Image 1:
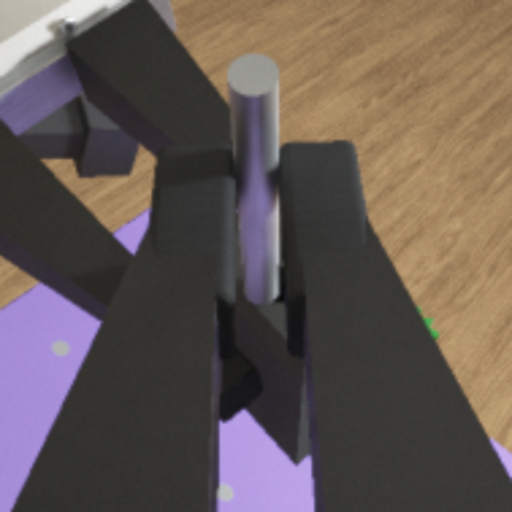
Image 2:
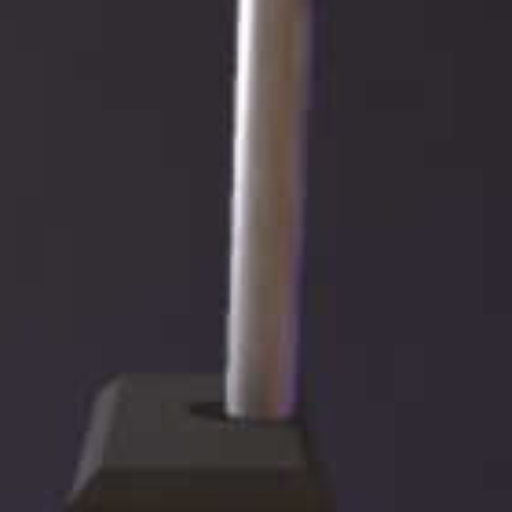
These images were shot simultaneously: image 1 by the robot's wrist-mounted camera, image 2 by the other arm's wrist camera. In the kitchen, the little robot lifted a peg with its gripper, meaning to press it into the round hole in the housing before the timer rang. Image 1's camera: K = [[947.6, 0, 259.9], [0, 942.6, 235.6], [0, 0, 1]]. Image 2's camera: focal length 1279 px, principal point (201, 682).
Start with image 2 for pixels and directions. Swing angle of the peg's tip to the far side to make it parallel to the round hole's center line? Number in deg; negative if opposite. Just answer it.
1.3

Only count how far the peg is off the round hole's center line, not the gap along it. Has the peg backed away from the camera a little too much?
No

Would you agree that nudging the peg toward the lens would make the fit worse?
Yes
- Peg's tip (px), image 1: (260, 289)
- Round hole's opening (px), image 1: (279, 284)
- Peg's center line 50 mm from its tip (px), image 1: (255, 141)
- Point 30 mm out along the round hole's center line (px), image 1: (280, 201)
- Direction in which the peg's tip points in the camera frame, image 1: [0.01, 0.45, 0.89]
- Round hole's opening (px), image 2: (225, 409)
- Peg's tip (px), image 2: (259, 411)
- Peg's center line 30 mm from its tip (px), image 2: (274, 53)
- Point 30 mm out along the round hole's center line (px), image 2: (228, 56)
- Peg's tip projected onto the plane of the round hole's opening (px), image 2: (259, 413)
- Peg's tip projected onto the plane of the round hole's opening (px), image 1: (260, 289)
